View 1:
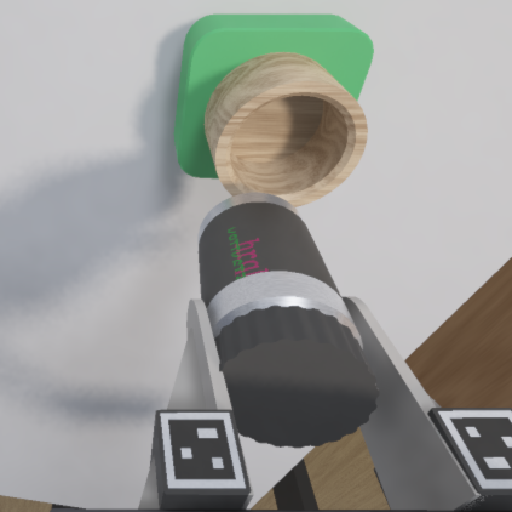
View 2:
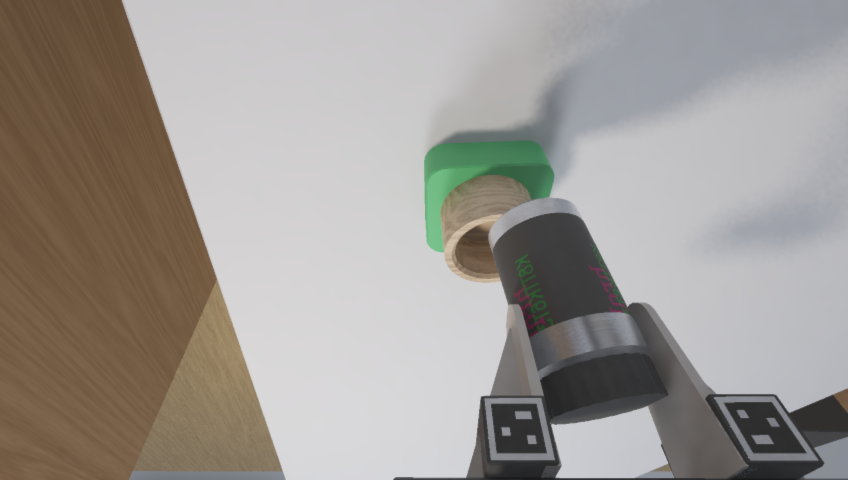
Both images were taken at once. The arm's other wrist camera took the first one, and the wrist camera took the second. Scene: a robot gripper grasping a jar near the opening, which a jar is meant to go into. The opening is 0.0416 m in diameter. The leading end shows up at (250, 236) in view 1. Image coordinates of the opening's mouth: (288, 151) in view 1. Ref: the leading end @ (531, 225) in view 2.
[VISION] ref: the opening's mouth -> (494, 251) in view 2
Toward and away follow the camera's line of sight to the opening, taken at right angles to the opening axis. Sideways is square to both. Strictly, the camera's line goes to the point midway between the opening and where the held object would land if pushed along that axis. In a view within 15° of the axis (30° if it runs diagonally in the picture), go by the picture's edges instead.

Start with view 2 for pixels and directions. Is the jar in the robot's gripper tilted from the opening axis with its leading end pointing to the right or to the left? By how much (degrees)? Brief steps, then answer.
Leading end at (531, 225)
50 mm back along its center line: (574, 331)
If it were straight, that would be at (565, 323)
The difference has a component of 7.6 px to the right
At about 2.92 px/mm, that's 7.6 / 2.92 = 2.6 mm
Its back end leans asin(2.6 / 50) = 3° that way, so its leading end points to the left
Final answer: left, 3 degrees
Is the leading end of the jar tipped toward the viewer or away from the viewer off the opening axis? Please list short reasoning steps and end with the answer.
Leading end at (531, 225)
50 mm back along its center line: (574, 331)
If it were straight, that would be at (565, 323)
The difference has a component of 11.5 px away from the viewer
At about 1.36 px/mm, that's 11.5 / 1.36 = 8.5 mm
Its back end leans asin(8.5 / 50) = 10° that way, so its leading end points toward the viewer
Final answer: toward
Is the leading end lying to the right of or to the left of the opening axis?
right
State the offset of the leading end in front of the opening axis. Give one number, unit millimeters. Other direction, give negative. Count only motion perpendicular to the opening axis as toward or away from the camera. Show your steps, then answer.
View 2: leading end at (531, 225), opening at (494, 251)
View 1: leading end at (250, 236), opening at (288, 151)
Let g be the gap along the axis, d the offset away from view 2's camera, and s the offset to the right in view 2
s ≈ 20.0 mm
In view 2 it looks -8.0 mm out along the axis: 0.76 g + 0.65 d - 0.04 s = -8.0
In view 1 it looks 22.0 mm out along the axis: 0.56 g - 0.79 d - 0.26 s = 22.0
Solving: g = 12.4 mm, d = -25.6 mm
Final answer: 25.6
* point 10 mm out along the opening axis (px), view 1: (296, 165)
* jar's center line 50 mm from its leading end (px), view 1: (272, 322)
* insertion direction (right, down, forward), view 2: [-0.04, -0.72, 0.70]
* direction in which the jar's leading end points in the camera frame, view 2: [-0.15, -0.80, 0.58]
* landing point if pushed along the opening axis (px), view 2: (525, 206)
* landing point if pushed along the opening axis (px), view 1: (243, 217)
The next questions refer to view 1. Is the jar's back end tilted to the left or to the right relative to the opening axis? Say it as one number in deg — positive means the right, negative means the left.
-1
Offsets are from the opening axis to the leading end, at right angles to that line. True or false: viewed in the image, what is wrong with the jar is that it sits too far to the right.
False
